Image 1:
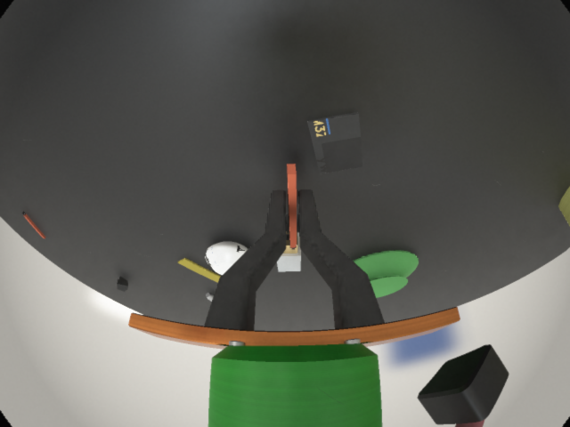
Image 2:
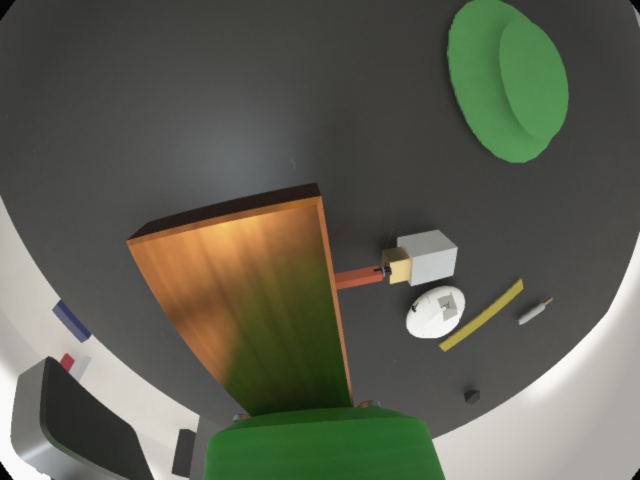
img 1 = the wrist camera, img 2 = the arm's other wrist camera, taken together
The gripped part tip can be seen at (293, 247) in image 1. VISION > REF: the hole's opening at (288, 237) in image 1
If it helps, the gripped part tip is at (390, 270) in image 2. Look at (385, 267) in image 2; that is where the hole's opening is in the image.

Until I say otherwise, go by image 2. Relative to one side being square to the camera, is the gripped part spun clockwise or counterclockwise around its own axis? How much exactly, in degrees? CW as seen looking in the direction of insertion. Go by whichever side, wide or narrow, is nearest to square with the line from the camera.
Hard to tell from this view: somewhere between 69° clockwise and 15° clockwise. I'd look again from closer, or from another side.
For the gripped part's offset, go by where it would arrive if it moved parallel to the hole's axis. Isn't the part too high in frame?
No
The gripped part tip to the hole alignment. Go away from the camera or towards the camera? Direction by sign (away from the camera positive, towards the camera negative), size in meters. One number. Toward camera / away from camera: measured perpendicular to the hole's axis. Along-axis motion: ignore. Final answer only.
0.0083
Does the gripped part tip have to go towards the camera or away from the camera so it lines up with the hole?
away
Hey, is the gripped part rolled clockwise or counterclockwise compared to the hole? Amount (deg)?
Can't tell exactly from this view: somewhere between 25° clockwise and 18° counterclockwise. A closer look or another angle would help.
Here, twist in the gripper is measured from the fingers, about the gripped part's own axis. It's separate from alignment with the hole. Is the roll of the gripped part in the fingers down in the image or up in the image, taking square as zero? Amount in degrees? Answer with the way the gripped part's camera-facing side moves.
Unclear from this view: probably between 31° up and 13° down. I'd look again from closer, or from another side.
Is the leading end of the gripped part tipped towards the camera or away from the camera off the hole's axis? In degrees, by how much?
0°
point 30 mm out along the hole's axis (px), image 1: (286, 207)
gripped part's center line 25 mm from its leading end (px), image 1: (292, 223)
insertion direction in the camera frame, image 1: [0.03, 0.64, 0.77]
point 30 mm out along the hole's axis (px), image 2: (326, 278)
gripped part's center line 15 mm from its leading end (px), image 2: (359, 277)
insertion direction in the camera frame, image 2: [0.98, -0.18, 0.01]
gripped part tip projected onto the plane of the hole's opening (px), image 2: (391, 270)
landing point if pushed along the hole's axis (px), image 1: (293, 247)
